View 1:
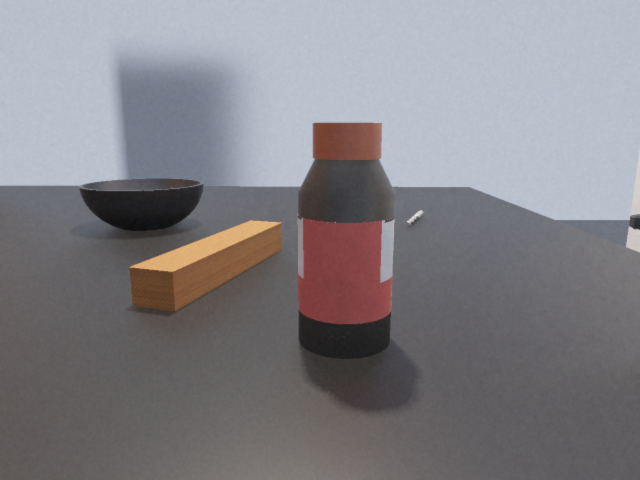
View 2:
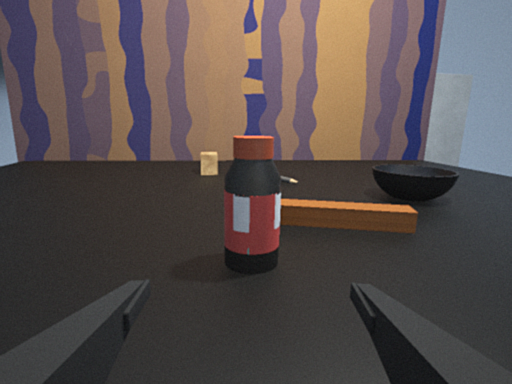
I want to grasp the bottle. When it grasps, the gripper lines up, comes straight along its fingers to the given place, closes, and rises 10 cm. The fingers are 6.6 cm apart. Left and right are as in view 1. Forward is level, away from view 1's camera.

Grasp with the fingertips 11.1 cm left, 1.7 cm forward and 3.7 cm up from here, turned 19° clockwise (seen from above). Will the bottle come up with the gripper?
No
